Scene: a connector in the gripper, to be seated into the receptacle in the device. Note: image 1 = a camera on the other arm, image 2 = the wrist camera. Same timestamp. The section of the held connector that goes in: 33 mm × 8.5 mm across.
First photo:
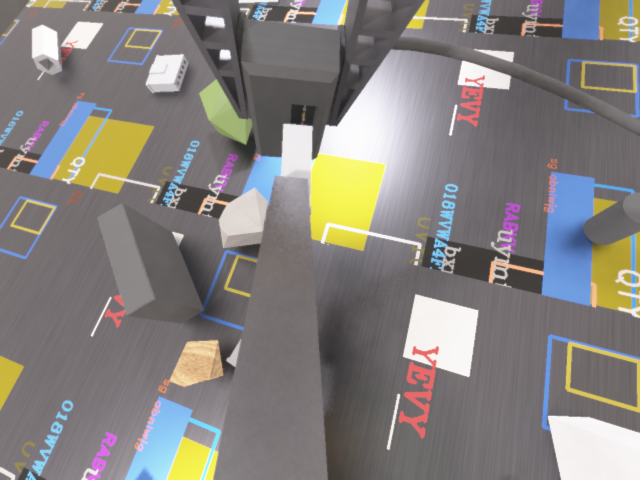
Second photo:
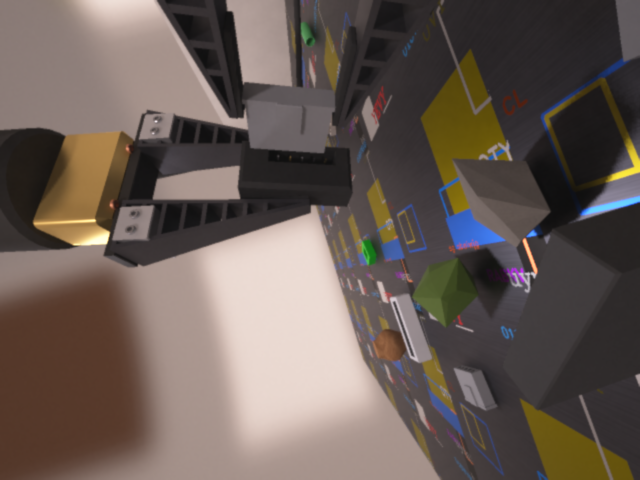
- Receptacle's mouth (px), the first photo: (302, 132)
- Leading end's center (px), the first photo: (295, 150)
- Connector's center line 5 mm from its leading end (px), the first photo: (294, 163)
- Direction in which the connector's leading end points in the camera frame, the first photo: [0.02, -0.98, 0.17]
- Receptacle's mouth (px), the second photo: (302, 155)
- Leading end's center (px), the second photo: (288, 143)
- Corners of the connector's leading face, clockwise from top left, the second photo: (252, 133), (323, 139), (323, 153), (250, 148)
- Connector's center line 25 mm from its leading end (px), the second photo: (289, 99)
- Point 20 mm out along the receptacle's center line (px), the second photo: (305, 126)
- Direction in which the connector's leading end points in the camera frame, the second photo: [-0.12, 0.38, 0.92]
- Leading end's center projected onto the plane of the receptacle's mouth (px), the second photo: (287, 159)
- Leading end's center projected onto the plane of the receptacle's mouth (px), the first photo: (296, 120)
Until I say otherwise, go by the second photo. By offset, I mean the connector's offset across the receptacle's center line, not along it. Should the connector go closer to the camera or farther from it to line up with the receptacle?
Farther
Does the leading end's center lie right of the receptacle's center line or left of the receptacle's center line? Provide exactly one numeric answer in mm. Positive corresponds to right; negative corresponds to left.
-7.4
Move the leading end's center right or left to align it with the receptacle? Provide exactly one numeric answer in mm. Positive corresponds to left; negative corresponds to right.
-7.4
